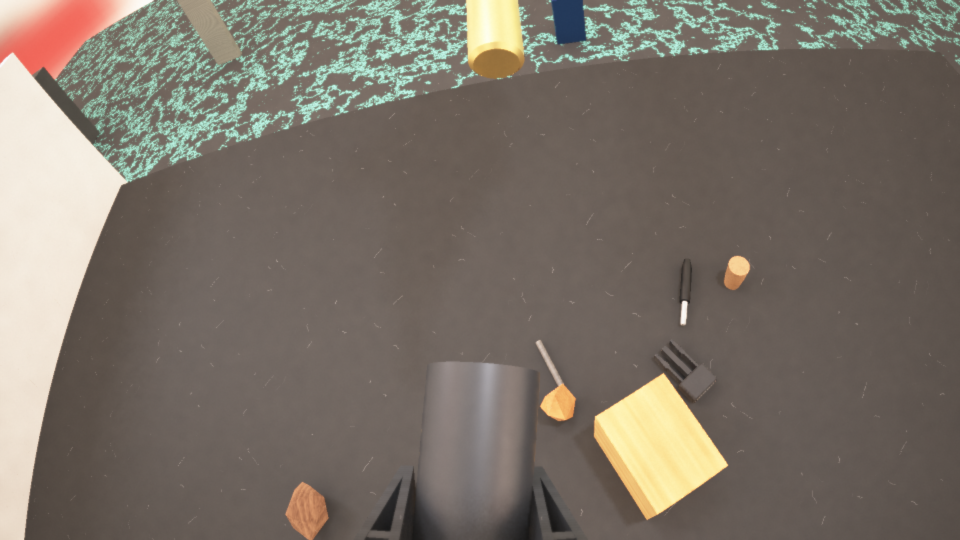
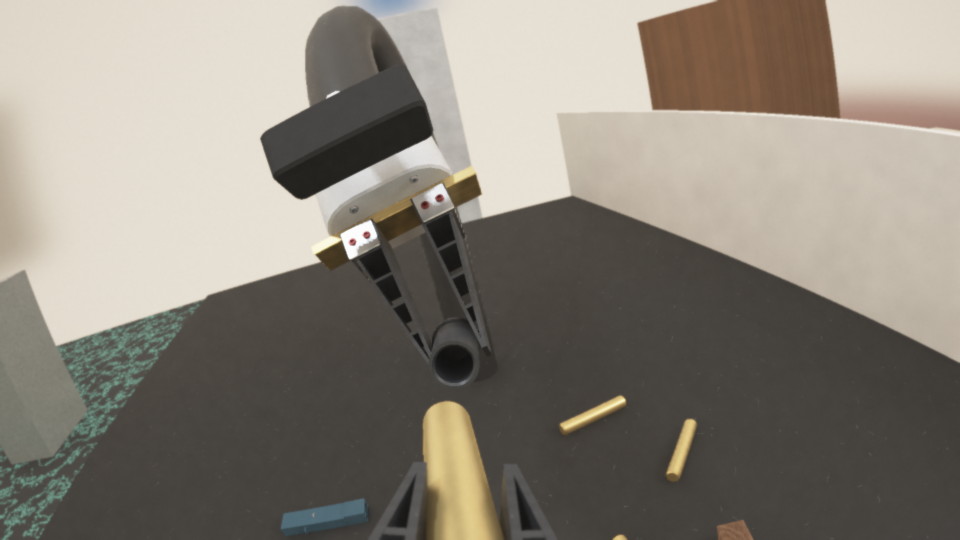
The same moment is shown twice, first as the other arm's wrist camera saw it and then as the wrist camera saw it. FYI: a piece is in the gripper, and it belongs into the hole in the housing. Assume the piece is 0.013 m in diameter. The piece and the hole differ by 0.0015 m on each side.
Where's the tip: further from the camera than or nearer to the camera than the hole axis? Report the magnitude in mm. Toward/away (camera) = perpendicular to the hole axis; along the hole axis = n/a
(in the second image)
4.2 mm nearer

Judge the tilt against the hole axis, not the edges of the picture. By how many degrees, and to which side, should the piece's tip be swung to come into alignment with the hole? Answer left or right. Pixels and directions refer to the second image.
5 degrees, right

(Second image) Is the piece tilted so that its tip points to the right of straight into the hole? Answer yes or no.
no

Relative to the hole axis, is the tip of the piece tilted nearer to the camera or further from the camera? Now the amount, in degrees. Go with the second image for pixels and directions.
3° further

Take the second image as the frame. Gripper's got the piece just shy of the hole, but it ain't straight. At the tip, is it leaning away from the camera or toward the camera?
Away
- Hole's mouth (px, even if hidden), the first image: [483, 370]
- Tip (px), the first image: [496, 64]
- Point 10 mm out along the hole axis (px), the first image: [487, 317]
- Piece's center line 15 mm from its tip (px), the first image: [493, 20]
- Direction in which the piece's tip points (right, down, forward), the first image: [0.03, 0.95, -0.30]
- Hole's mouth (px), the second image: [453, 365]
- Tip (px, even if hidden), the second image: [446, 422]
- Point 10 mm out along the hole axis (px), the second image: [453, 373]
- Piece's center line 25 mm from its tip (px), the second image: [452, 460]
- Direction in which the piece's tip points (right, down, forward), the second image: [-0.11, -0.08, 0.99]
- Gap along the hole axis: 67.9 mm
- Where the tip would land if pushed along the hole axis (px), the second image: [454, 355]
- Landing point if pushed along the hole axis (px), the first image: [472, 367]
